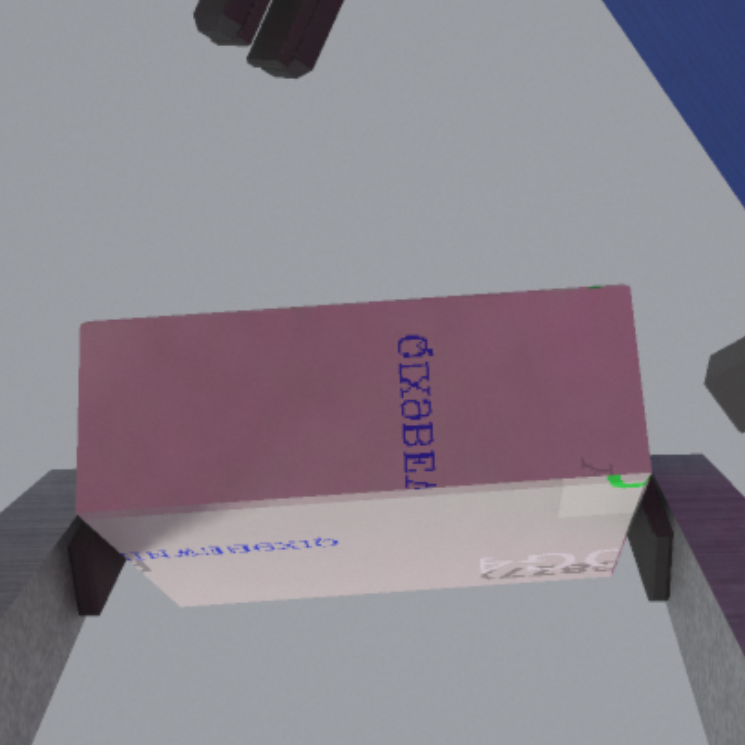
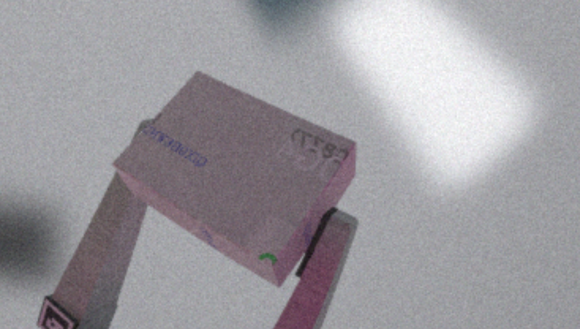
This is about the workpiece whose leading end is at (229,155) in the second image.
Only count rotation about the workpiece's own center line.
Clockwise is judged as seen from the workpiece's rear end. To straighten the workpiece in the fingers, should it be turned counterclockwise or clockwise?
Clockwise
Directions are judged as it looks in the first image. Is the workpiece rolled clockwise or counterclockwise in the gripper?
Counterclockwise
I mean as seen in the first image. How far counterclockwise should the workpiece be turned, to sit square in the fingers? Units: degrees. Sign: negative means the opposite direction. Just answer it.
-2
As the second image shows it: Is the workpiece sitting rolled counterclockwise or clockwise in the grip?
Clockwise
